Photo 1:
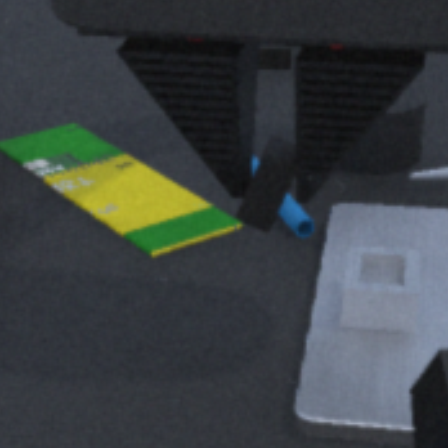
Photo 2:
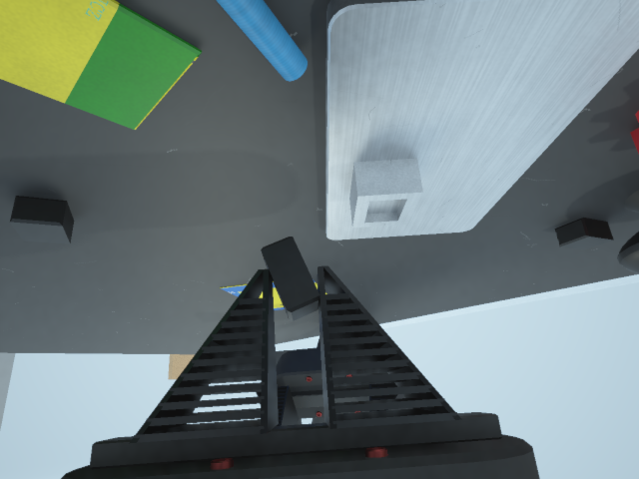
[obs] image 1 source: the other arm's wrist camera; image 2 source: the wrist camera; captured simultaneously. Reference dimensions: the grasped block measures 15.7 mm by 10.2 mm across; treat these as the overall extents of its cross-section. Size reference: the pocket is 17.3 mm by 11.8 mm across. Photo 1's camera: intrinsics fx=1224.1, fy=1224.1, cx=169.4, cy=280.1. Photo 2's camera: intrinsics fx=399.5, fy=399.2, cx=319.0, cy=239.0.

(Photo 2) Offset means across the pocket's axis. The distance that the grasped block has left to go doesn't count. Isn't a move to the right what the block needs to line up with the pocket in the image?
Yes
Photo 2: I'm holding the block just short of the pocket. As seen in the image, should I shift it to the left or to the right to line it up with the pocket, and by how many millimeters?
To the right, 35 mm
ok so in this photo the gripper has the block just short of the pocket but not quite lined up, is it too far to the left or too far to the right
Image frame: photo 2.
too far to the left
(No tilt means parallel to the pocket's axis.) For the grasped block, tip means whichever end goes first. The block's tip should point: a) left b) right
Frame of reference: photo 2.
b
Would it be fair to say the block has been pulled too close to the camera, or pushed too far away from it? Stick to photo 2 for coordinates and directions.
pulled
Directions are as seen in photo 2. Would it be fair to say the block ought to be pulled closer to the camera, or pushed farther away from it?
pushed
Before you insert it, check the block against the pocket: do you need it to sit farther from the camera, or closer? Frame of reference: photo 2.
Farther
